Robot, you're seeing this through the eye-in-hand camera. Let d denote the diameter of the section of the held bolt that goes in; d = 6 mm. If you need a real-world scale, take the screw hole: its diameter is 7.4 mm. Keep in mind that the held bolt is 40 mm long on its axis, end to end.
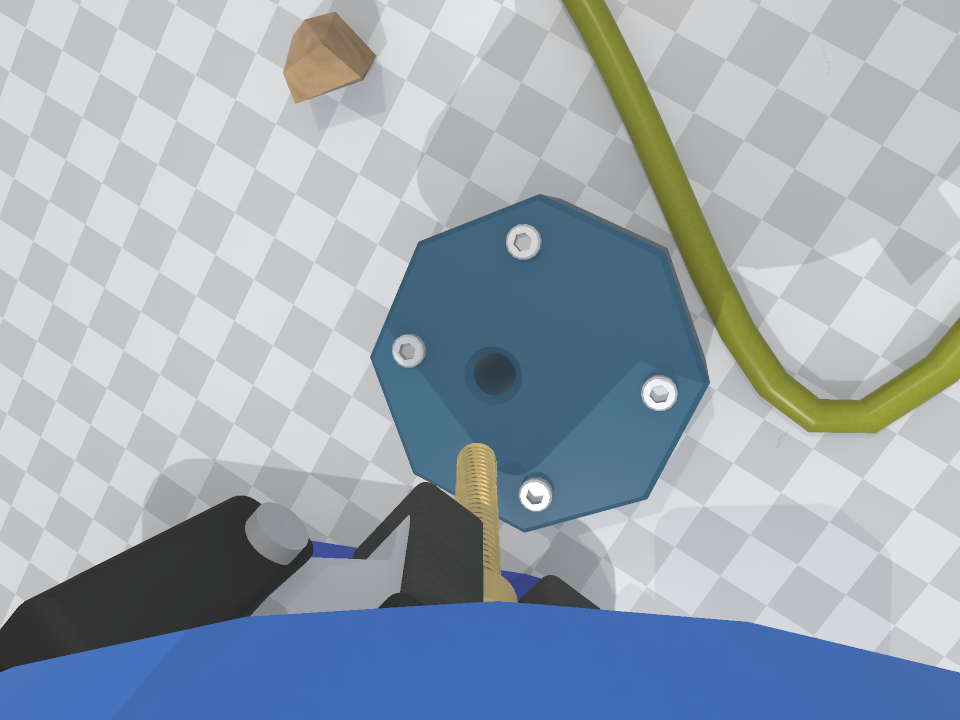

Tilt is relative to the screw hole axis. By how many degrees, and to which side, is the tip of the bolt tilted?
13.4° to the left
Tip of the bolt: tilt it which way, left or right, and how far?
13.4° to the right
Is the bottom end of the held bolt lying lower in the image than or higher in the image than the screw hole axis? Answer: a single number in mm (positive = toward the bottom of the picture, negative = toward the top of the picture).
9.3
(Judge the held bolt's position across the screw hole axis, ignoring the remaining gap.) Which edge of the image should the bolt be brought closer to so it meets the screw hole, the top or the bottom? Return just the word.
top
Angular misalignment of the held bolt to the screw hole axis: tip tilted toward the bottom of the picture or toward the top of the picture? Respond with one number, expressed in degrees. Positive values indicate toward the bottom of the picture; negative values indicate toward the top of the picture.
-11.4
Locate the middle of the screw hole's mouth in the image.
(493, 375)
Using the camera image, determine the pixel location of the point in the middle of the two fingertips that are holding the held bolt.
(480, 583)
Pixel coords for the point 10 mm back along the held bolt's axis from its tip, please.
(476, 493)
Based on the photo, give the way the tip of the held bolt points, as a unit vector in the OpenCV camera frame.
[0.00, -0.35, 0.94]
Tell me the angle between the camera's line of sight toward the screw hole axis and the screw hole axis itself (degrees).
16.4°
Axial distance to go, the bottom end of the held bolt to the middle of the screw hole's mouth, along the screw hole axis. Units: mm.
19.1 mm
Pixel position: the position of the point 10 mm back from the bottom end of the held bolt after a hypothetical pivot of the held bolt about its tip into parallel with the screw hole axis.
(459, 479)
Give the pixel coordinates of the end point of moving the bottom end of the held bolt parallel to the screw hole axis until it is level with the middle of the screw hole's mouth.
(503, 429)
